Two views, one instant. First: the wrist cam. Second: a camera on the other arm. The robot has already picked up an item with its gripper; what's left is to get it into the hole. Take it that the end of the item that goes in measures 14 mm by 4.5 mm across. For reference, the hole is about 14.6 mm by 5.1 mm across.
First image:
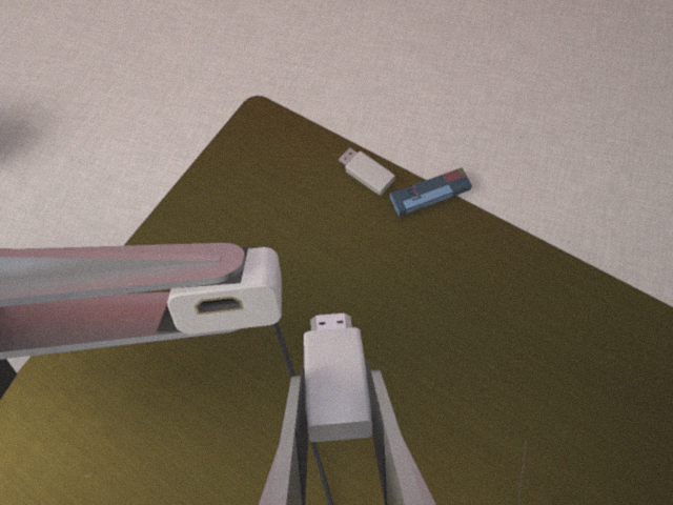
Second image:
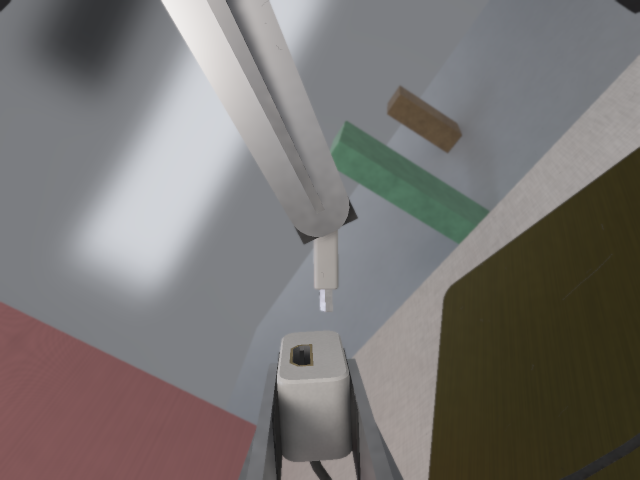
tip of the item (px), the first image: (330, 318)
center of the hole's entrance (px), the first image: (218, 305)
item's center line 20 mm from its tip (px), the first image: (334, 363)
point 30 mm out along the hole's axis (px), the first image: (207, 373)
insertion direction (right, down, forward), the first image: [-0.10, -0.58, 0.81]
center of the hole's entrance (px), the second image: (301, 355)
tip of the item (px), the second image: (326, 306)
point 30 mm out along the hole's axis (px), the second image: (295, 254)
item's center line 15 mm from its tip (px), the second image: (325, 267)
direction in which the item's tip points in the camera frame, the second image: [0.01, 0.99, 0.16]
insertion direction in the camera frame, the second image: [0.05, 0.99, 0.14]
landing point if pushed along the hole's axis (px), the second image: (326, 314)
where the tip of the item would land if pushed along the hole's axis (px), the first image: (329, 312)
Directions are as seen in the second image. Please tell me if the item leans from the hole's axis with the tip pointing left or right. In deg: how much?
2.0° left
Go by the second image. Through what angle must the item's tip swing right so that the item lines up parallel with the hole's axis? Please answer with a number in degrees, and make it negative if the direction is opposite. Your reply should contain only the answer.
+2.0
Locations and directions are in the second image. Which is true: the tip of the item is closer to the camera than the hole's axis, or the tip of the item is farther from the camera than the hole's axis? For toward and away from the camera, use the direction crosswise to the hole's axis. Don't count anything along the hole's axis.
farther
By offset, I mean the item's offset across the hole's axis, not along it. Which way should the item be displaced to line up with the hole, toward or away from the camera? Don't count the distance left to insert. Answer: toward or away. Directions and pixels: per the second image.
toward
